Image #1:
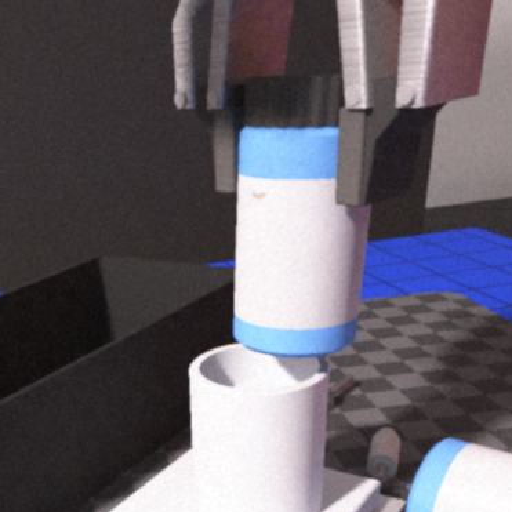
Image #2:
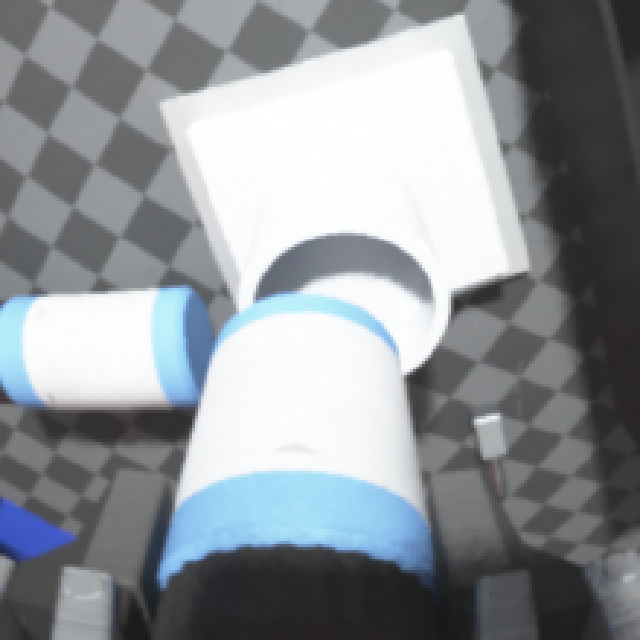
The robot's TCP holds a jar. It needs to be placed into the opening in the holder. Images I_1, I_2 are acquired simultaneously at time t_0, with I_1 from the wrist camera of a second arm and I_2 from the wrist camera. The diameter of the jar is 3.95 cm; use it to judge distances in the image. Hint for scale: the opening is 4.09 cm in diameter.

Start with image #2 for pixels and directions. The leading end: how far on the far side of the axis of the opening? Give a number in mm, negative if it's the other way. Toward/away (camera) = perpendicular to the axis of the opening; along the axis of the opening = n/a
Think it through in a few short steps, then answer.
Image #2: leading end at [307, 362], opening at [344, 312]
Image #1: leading end at [293, 339], opening at [258, 365]
Let g be the gap along the axis, d the offset away from image #2's camera, and s the offset to the right in image #2
s ≈ -8.3 mm
In image #2 it looks 10.9 mm out along the axis: 0.51 g + 0.86 d + 0.04 s = 10.9
In image #1 it looks 8.3 mm out along the axis: 0.93 g + 0.27 d + 0.26 s = 8.3
Solving: g = 9.0 mm, d = 7.7 mm
=> +7.7
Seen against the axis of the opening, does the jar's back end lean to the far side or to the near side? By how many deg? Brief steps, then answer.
Leading end at [307, 362]
50 mm back along its center line: [300, 539]
If it were straight, that would be at [303, 532]
The difference has a component of 7.7 px to the far side
At about 3.75 px/mm, that's 7.7 / 3.75 = 2.1 mm
Its back end leans asin(2.1 / 50) = 2° that way, so its leading end points to the near side
=> 2° to the far side
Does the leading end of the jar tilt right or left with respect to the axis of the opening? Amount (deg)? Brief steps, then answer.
Leading end at [307, 362]
50 mm back along its center line: [300, 539]
If it were straight, that would be at [303, 532]
The difference has a component of 3.5 px left
At about 6.59 px/mm, that's 3.5 / 6.59 = 0.5 mm
Its back end leans asin(0.5 / 50) = 1° that way, so its leading end points right
=> 1° right
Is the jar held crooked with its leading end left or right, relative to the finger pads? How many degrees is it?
1° right
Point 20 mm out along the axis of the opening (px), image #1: [259, 308]
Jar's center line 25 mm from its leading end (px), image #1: [298, 263]
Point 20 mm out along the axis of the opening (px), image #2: [347, 362]
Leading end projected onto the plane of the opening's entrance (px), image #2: [307, 340]
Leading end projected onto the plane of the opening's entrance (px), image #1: [292, 365]
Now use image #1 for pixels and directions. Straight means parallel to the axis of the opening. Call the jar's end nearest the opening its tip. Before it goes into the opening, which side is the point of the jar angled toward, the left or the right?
It's angled toward the left.
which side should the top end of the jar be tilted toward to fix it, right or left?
left
